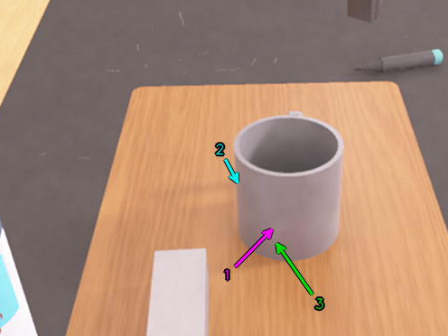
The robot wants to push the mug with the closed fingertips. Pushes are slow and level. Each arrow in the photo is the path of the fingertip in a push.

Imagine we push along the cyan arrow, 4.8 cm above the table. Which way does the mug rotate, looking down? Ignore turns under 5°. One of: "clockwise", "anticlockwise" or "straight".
anticlockwise
